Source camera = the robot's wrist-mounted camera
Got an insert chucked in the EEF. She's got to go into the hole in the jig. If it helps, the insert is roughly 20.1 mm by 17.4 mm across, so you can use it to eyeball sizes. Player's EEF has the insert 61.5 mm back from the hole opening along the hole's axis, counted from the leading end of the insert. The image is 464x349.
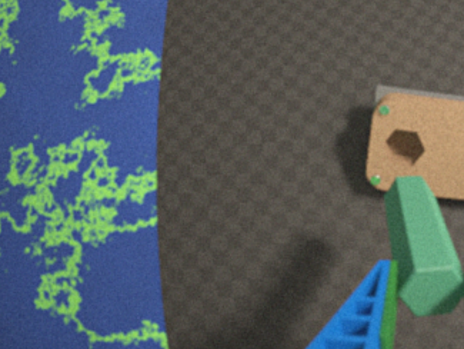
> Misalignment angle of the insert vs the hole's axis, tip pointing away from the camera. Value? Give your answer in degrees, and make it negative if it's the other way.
0
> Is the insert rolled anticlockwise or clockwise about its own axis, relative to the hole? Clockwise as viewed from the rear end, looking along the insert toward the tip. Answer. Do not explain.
Anticlockwise
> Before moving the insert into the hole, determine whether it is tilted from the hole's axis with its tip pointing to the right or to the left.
Left
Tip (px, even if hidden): [408, 195]
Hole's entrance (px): [403, 148]
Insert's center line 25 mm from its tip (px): [415, 223]
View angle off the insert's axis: 25°
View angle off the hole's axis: 19°
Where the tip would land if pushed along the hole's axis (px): [409, 147]
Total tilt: 6°
